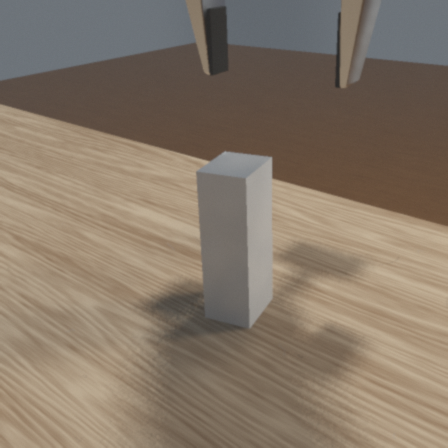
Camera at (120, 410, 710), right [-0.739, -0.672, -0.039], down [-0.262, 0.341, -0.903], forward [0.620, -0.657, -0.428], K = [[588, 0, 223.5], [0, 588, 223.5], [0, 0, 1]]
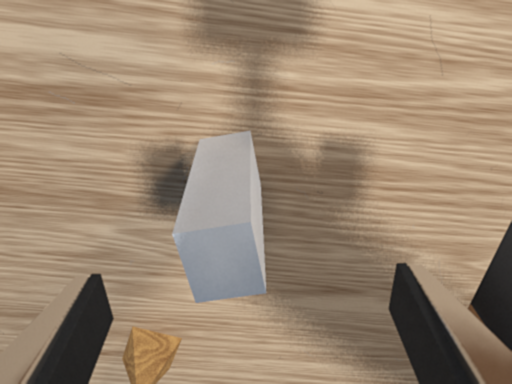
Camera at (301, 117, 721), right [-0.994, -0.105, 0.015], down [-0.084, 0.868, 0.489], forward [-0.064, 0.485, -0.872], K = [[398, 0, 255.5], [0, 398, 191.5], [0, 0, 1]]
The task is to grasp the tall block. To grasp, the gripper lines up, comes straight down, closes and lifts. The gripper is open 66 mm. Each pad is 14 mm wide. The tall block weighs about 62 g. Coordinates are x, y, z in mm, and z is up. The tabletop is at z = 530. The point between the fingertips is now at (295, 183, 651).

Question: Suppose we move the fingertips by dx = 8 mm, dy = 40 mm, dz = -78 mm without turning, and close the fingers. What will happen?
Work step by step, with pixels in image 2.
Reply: Open fingertips: (151, 236) and (297, 231)
Their height above the table: 44 mm
Way in: clear.
The fingers overlap it by 40 mm from their tips.
Width at the pads: 26 mm
Once gripped, the pads press on it head-on.
Weight: about 62 g
Center of mass: (227, 203), 14 mm horizontally from the middle of where it's gripped
The pads can hold that.
Answer: It's held firmly, and lifts cleanly.

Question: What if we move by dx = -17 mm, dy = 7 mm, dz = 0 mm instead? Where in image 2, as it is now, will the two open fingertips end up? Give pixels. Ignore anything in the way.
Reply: (181, 320) and (452, 311)

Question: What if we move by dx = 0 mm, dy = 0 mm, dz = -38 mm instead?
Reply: (145, 210) and (354, 202)

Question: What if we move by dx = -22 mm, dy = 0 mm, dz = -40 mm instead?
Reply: (215, 212) and (419, 205)

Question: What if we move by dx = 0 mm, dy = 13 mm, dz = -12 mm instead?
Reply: (125, 302) and (365, 293)
